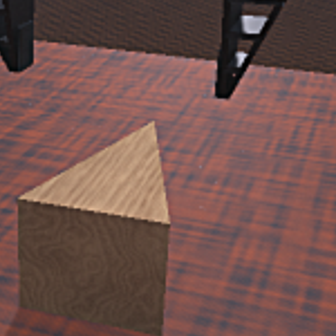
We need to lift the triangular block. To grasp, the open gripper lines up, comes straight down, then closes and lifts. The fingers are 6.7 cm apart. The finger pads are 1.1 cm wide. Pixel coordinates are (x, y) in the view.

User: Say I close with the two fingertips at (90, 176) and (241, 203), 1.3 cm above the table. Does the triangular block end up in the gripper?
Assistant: Yes.
